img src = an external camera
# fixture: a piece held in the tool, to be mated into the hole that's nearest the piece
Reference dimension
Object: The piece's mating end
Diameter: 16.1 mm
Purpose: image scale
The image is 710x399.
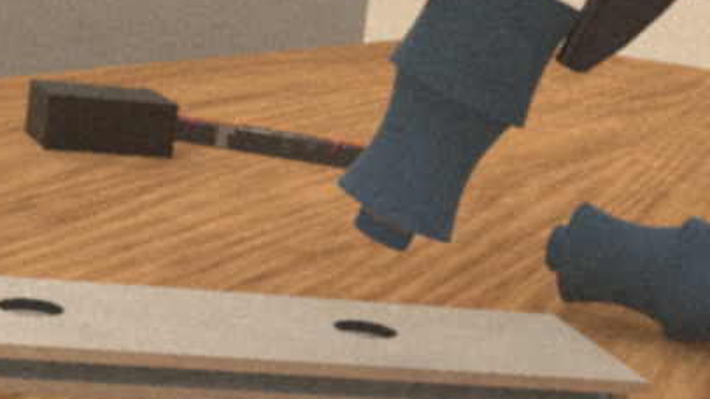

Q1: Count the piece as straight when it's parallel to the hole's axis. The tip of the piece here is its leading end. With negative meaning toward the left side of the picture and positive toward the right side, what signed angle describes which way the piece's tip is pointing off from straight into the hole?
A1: -19°

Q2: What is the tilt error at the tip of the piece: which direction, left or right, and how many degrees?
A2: Left, 19°
